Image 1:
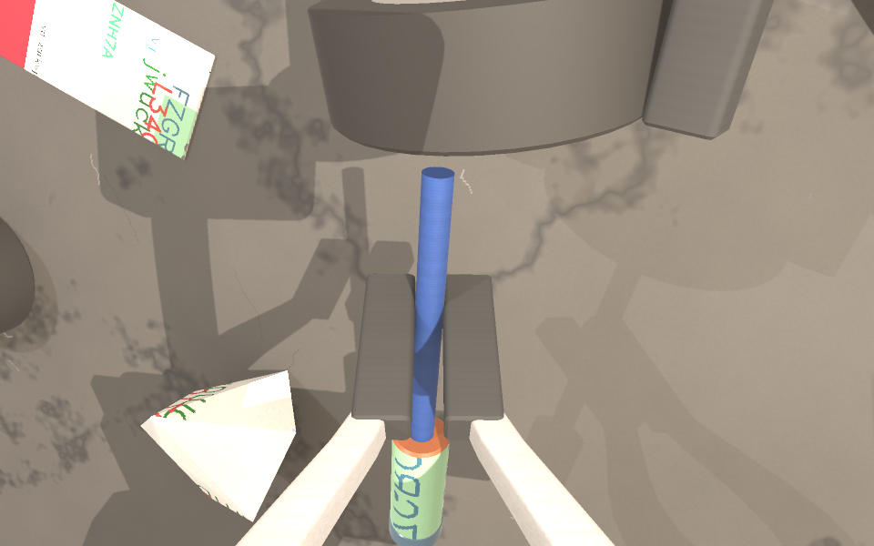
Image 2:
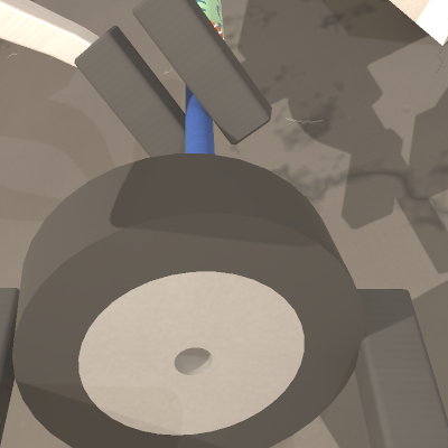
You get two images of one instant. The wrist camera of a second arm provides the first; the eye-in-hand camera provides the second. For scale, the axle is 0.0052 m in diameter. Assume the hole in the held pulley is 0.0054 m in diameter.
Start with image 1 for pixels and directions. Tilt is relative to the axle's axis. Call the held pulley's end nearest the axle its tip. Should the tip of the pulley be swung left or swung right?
It should be swung left.
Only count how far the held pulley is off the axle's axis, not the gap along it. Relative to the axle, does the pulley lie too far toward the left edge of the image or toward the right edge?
It lies too far toward the right edge.
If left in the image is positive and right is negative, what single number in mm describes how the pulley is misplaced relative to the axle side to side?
-7 mm
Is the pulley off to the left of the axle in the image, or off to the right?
It's off to the right.
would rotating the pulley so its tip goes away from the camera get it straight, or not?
no
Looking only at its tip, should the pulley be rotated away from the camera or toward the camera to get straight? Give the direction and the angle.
Toward the camera, 2°
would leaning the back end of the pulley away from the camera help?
yes
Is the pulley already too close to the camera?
No
